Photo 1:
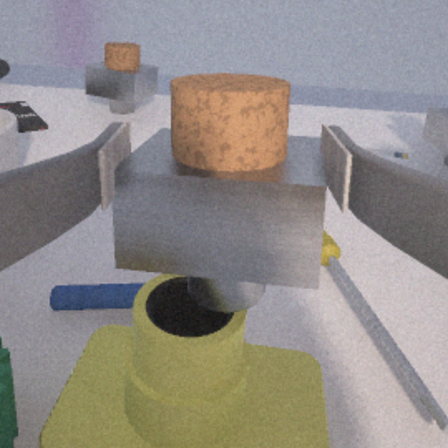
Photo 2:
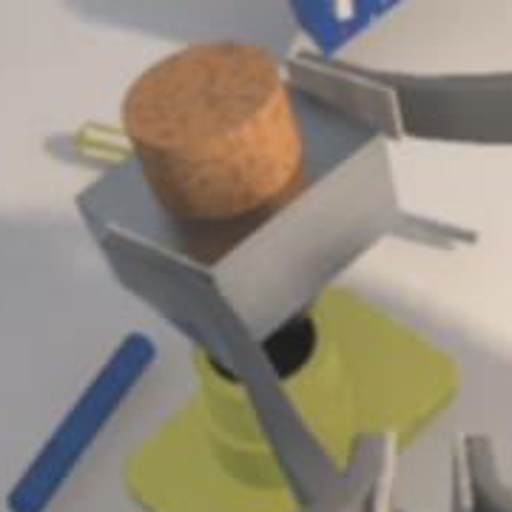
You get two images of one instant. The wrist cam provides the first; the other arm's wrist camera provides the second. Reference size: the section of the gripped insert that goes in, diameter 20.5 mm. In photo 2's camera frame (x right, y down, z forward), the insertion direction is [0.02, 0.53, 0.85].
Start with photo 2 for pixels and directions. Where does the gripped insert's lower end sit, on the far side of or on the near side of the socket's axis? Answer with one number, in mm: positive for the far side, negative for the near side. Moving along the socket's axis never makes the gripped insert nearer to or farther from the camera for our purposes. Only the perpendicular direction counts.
9
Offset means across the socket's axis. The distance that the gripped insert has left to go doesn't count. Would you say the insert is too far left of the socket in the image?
No
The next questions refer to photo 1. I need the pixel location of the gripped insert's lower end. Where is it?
(226, 288)
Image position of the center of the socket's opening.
(190, 303)
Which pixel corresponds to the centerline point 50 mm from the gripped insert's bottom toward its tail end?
(230, 102)
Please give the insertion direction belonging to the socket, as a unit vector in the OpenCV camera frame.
[-0.08, 0.94, 0.33]
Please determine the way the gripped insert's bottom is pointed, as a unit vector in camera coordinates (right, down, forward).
[-0.02, 0.97, 0.26]
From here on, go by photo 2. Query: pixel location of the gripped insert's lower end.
(272, 297)
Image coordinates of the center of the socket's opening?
(260, 341)
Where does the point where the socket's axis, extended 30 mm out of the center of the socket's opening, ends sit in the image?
(236, 238)
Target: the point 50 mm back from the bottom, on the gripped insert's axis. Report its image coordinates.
(205, 112)
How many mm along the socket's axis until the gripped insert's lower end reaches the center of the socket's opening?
2 mm
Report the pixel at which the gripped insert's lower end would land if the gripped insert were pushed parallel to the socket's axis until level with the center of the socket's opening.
(274, 304)
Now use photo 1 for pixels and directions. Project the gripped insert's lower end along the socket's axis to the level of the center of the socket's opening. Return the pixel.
(225, 296)
